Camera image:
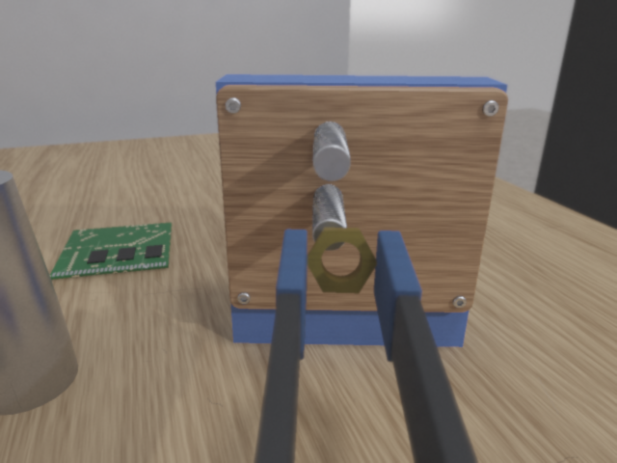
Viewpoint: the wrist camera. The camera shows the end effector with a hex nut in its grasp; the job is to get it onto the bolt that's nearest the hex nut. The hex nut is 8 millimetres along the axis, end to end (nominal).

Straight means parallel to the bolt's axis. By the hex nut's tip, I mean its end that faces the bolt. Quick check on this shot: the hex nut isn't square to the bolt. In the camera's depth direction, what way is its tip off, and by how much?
Away from the camera, 19°
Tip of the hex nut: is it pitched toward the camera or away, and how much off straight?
Away, 19°
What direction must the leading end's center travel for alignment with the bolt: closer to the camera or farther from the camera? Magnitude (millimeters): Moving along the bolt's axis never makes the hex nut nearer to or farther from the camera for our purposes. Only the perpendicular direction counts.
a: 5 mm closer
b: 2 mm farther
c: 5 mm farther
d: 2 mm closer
a
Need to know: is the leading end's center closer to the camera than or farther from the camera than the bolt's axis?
farther
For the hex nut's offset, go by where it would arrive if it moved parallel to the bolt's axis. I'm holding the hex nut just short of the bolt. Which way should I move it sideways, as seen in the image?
Left.
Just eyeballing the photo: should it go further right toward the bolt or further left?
It should go further left.
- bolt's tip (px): (329, 235)
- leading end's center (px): (340, 256)
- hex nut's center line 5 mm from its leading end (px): (341, 259)
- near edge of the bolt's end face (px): (328, 219)
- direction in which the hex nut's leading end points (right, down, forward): [0.04, -0.10, 0.99]
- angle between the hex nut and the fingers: 18°
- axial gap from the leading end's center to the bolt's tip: 4 mm
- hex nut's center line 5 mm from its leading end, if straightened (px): (341, 265)
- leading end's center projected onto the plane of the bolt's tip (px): (340, 250)
